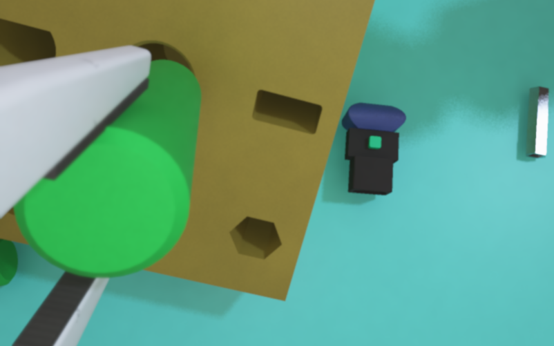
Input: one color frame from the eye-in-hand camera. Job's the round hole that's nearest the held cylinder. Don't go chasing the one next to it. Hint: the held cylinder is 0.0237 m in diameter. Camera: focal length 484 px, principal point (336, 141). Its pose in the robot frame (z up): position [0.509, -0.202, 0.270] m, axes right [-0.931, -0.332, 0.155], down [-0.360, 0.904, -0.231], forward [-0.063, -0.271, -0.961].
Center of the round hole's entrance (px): (157, 78)
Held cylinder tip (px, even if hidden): (165, 94)
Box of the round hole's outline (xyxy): [121, 44, 192, 111]
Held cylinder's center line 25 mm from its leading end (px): (157, 108)
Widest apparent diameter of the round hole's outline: 74 px
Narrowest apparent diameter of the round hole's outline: 63 px
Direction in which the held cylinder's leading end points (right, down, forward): [-0.24, -0.25, 0.94]
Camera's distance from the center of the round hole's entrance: 18.7 cm
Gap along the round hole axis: 11 mm
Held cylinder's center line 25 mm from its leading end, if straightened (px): (136, 122)
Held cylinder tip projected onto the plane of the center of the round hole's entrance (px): (176, 84)

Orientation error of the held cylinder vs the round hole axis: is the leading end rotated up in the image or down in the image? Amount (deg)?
9° down

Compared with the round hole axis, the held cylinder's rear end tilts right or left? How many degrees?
15° right

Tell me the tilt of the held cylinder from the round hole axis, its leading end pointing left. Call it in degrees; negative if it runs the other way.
15

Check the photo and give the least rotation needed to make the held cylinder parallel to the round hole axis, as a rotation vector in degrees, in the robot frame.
[-14, 8, -8]

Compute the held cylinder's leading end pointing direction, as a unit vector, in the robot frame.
[0.26, -0.40, -0.88]

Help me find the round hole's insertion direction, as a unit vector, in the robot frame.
[0.08, -0.62, -0.78]
